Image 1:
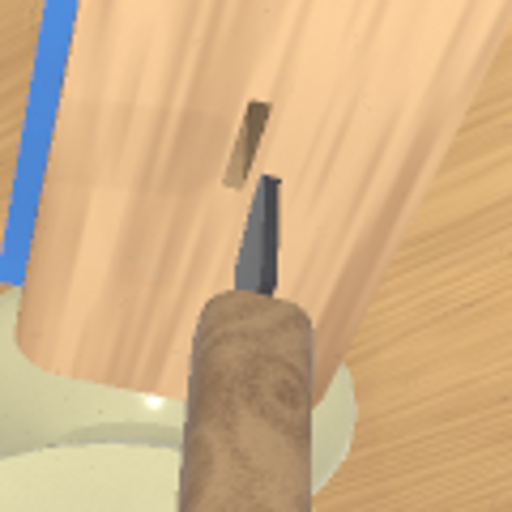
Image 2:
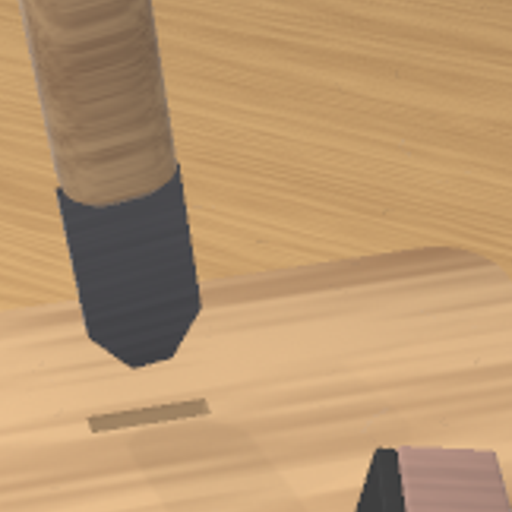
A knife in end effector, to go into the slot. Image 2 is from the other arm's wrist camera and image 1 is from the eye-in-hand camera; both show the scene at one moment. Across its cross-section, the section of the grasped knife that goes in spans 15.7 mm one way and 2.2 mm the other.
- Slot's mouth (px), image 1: (246, 146)
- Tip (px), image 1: (259, 190)
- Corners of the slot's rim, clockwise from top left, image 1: (249, 99), (272, 104), (242, 190), (220, 185)
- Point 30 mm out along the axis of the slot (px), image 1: (235, 296)
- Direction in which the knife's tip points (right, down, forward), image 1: [0.04, -0.74, 0.67]
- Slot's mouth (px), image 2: (148, 415)
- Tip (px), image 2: (151, 361)
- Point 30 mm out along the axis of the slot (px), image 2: (149, 237)
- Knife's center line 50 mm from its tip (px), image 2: (94, 54)
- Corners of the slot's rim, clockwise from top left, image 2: (86, 417), (204, 398), (211, 414), (92, 433)
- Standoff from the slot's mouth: 0.0074 m
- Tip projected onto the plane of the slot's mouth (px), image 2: (151, 402)
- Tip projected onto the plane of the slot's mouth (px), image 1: (261, 155)

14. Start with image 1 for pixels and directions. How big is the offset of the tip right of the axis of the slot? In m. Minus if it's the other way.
0.0024

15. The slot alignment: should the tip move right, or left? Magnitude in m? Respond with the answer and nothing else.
Left, 0.0024 m

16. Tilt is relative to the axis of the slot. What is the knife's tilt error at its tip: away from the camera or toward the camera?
The tip is off by 9° away from the camera.

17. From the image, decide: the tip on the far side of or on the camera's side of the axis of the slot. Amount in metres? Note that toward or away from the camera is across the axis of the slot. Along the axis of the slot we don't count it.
Far side, 0.0016 m

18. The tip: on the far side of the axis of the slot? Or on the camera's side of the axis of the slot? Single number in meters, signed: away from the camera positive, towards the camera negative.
0.0016

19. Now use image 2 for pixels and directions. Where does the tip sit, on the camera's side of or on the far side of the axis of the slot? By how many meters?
Far side, 0.0028 m
